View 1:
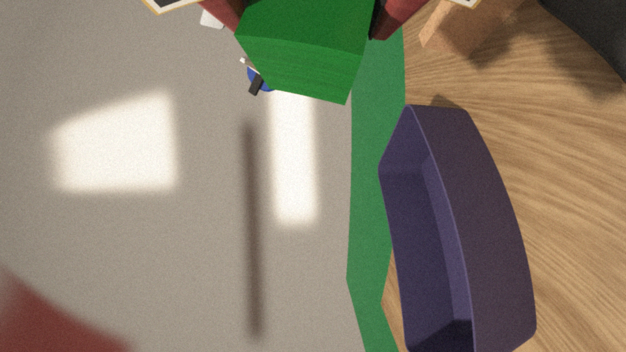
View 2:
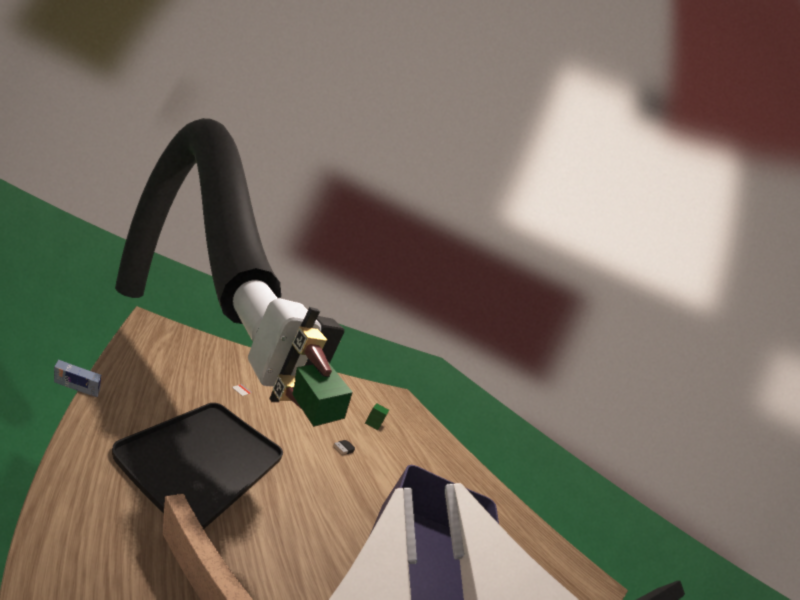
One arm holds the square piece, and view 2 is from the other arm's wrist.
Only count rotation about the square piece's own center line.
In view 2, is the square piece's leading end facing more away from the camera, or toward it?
toward
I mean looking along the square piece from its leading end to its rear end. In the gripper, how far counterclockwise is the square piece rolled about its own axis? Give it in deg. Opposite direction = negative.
15
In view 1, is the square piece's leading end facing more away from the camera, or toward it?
away
